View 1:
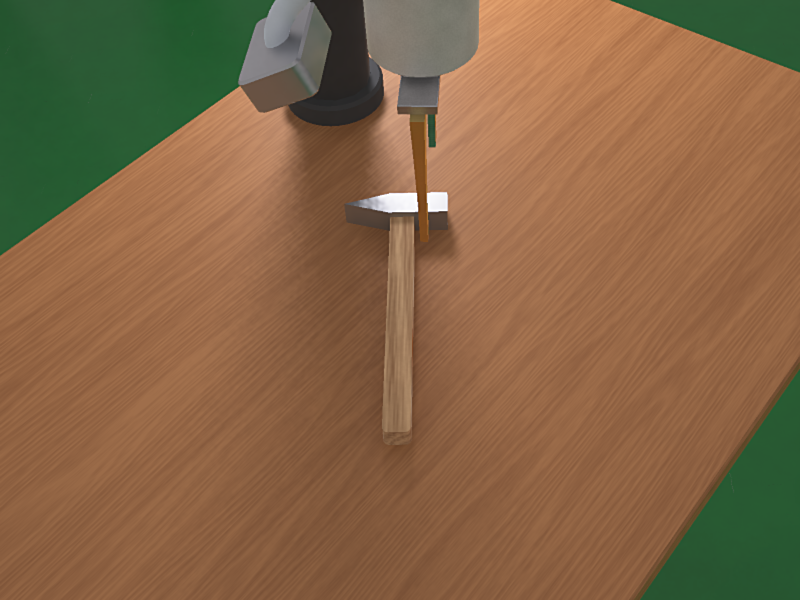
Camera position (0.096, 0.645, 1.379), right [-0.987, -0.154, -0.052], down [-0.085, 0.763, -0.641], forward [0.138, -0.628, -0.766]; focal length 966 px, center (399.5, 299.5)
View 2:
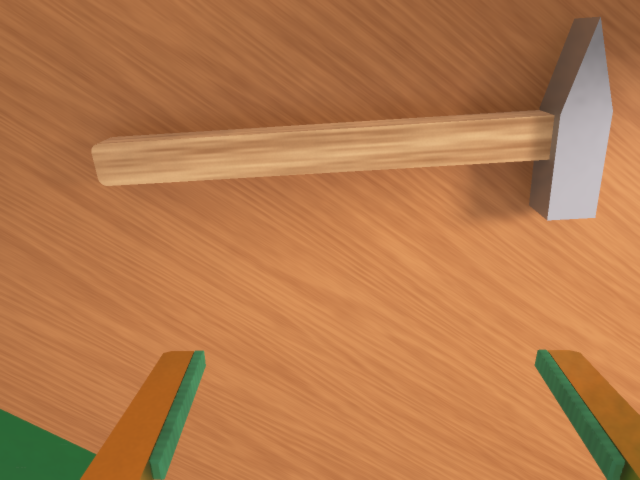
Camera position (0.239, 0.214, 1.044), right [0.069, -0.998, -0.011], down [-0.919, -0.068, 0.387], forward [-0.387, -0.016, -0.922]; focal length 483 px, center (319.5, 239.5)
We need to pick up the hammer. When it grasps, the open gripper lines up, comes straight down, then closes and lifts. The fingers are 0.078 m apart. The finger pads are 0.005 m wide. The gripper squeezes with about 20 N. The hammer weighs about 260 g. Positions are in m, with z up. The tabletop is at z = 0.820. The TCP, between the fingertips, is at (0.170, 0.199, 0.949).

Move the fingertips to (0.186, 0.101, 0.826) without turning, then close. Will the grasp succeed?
Yes.
